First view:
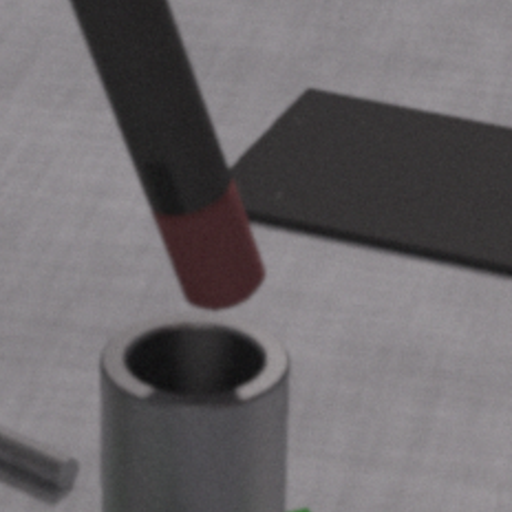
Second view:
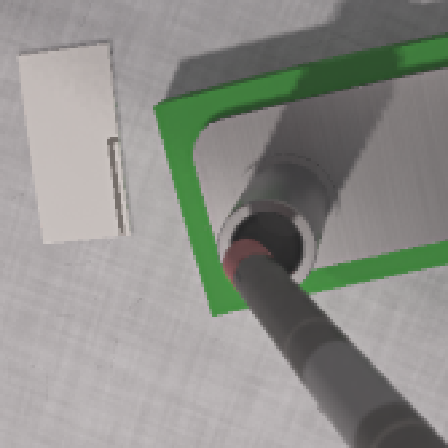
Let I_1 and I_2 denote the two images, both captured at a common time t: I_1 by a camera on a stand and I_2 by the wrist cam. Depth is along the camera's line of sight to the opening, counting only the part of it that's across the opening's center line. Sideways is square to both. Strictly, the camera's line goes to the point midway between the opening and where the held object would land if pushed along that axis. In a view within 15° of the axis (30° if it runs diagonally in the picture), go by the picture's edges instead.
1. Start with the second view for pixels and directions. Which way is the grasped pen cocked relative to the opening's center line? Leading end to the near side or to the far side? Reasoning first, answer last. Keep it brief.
Leading end at [244, 260]
50 mm back along its center line: [298, 327]
If it were straight, that would be at [204, 346]
The difference has a component of 49.3 px to the near side
At about 5.48 px/mm, that's 49.3 / 5.48 = 9.0 mm
Its rear end leans asin(9.0 / 50) = 10° that way, so its leading end points to the far side
So: far side
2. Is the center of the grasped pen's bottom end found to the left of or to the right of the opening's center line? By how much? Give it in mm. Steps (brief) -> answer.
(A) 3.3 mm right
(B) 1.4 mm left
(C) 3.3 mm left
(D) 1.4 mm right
Leading end at [244, 260], opening at [266, 248]
Gap along the axis ≈ 8.8 mm
Pushed straight in, it lands at [250, 249]
Its miss has a component of 14.7 px left
Scale that way ≈ 4.49 px/mm
Offset = 14.7 / 4.49 = 3.3 mm
So: C
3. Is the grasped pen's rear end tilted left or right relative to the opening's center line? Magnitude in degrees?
right, 16°
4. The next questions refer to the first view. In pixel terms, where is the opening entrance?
[195, 357]
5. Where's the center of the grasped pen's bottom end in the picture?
[227, 289]
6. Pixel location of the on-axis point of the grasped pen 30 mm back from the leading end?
[147, 75]
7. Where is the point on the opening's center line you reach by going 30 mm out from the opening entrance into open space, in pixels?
[197, 126]
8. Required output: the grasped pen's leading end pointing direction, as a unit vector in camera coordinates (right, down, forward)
[0.25, 0.77, 0.59]
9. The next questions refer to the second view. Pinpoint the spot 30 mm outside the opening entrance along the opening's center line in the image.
[248, 291]
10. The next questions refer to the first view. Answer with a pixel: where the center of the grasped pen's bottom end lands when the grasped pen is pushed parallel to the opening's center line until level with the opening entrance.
[226, 354]
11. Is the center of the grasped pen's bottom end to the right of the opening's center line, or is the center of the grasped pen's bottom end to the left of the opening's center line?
right
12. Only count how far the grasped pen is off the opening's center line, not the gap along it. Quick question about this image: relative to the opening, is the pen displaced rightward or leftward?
It's displaced rightward.
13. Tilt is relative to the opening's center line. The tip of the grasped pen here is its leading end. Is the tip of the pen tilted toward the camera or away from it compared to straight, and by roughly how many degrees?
Away from the camera, 6°
